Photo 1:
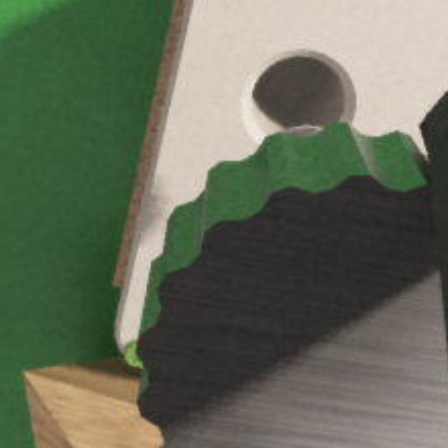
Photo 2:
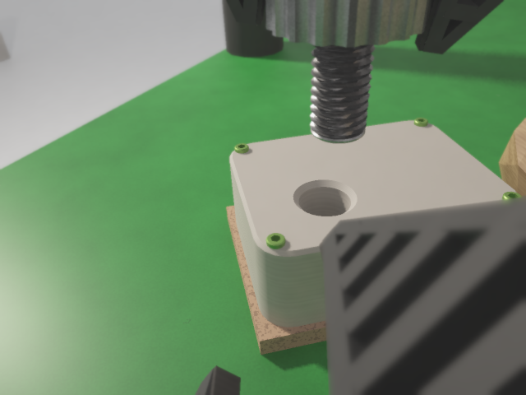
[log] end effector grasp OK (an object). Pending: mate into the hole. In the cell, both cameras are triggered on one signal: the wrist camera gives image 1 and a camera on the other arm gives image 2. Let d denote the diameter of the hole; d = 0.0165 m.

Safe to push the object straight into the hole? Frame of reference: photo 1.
Not yet. Shift the object 2 mm right and 2 mm towards the camera. Then guide it straight in.
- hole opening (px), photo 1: [299, 105]
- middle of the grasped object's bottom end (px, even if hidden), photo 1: [304, 174]
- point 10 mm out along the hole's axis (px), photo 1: [305, 126]
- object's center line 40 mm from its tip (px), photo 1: [346, 357]
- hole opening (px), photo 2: [324, 197]
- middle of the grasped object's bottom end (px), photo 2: [337, 131]
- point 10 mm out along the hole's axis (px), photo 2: [326, 170]
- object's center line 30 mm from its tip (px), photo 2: [344, 20]
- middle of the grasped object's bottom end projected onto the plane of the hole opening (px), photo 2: [333, 197]
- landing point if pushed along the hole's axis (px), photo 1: [290, 117]
